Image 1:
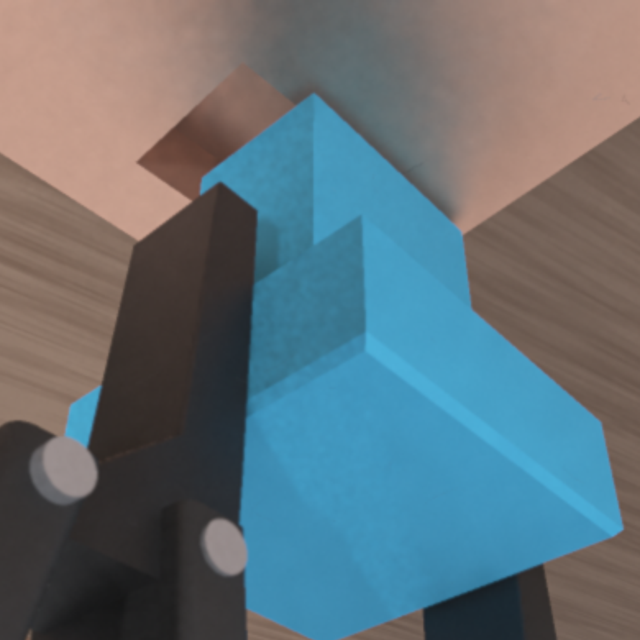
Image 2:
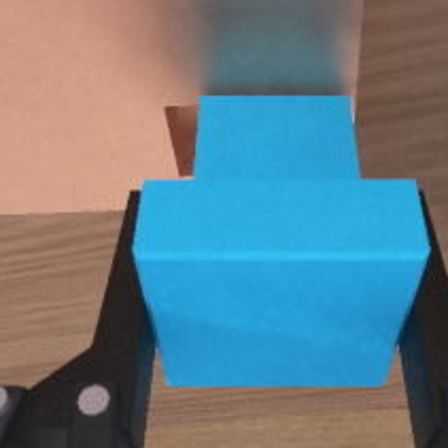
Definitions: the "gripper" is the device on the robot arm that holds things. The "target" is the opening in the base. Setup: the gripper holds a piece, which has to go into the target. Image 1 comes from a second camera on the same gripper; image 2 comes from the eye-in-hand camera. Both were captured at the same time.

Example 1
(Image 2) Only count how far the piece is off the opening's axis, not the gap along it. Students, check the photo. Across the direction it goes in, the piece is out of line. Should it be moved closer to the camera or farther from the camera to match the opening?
Farther
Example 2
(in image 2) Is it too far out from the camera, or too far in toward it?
Too far in toward the camera, 4 mm.
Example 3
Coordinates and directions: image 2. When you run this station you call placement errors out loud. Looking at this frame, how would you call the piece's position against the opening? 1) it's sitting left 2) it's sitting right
2
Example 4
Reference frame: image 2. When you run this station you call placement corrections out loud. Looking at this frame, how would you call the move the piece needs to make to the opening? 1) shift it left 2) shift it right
1
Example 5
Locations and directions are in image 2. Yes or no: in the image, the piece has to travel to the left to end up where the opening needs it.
Yes
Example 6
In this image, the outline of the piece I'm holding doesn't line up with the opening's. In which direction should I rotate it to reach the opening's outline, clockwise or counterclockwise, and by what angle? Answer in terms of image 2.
Counterclockwise, 3°.
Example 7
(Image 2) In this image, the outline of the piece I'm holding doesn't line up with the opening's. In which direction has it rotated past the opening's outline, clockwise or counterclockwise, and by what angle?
Clockwise, 3°.
